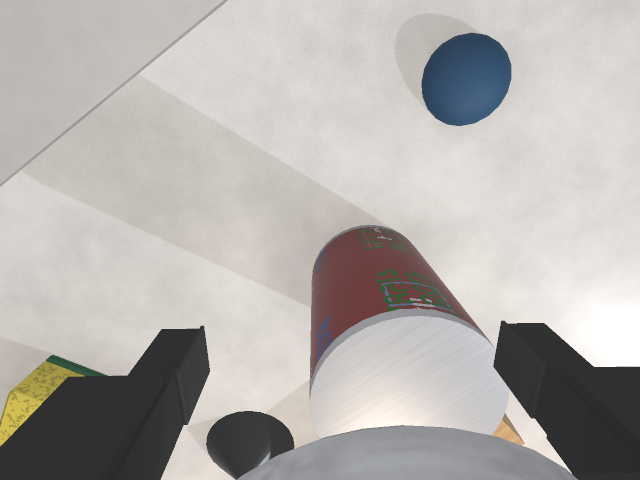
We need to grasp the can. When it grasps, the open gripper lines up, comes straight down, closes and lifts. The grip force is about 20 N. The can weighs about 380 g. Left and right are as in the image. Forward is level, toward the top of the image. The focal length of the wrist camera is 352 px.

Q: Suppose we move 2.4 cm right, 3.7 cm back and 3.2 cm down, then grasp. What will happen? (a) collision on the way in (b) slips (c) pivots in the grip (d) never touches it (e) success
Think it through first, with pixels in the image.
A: Open fingertips: (297, 377) and (500, 373)
Their height above the table: 9.5 cm
Way in: clear.
The fingers overlap it by 1.5 cm from their tips.
Width at the pads: 7.3 cm
Once gripped, the pads press on it head-on.
Weight: about 380 g
Center of mass: (382, 322), 0.0 cm horizontally from the middle of where it's gripped
The pads can hold that.
Answer: e

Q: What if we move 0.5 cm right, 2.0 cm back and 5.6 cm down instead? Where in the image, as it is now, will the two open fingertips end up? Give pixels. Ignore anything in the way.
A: (258, 310) and (441, 307)

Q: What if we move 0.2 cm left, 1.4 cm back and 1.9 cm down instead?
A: (220, 350) and (457, 346)
